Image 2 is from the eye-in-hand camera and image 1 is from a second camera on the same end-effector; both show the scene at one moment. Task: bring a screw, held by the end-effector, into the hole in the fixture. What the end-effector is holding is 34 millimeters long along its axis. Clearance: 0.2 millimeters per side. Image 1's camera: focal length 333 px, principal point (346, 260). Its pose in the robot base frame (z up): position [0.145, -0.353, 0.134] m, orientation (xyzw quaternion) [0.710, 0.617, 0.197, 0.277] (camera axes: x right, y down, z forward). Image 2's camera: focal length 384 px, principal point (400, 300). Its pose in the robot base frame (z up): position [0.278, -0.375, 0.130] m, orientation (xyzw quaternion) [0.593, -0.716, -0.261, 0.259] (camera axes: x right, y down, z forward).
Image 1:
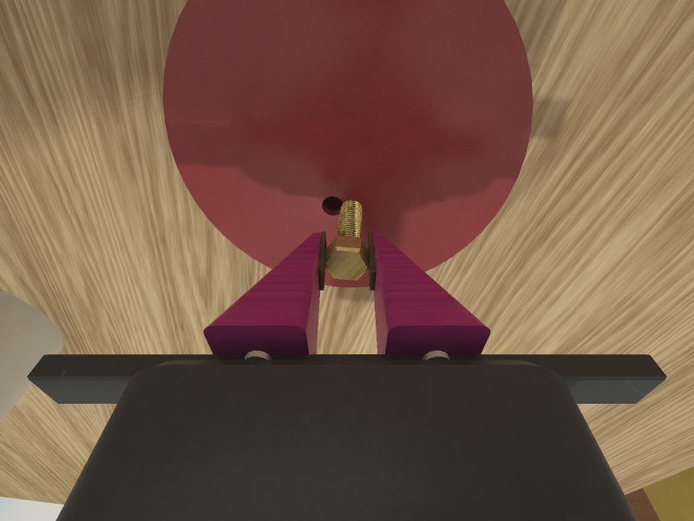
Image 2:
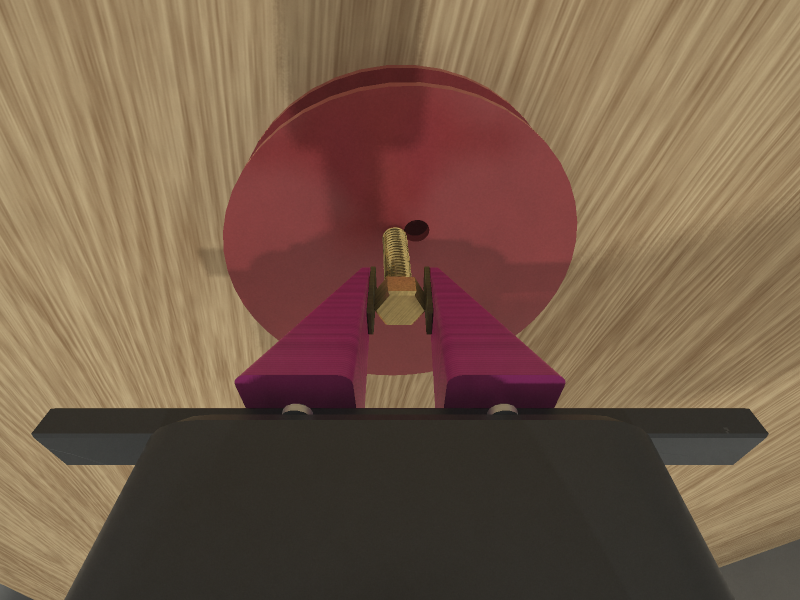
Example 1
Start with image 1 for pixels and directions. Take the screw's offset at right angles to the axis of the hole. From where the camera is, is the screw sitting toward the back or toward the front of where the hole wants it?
front

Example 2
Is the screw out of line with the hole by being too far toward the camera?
Yes

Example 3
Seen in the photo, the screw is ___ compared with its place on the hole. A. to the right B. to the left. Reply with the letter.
A

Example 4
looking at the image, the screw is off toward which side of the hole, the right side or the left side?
the right side
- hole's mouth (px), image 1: (332, 206)
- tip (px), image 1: (351, 208)
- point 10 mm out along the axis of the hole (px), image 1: (330, 220)
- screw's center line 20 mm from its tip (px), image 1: (348, 239)
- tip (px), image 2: (394, 236)
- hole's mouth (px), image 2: (416, 231)
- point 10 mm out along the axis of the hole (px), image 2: (419, 248)
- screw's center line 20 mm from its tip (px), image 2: (397, 276)
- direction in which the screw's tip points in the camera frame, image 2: [-0.06, -0.69, 0.72]
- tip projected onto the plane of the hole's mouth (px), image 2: (394, 233)
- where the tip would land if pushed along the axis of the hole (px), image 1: (351, 205)

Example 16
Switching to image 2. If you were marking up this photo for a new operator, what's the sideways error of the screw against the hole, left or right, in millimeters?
Left, 7 mm
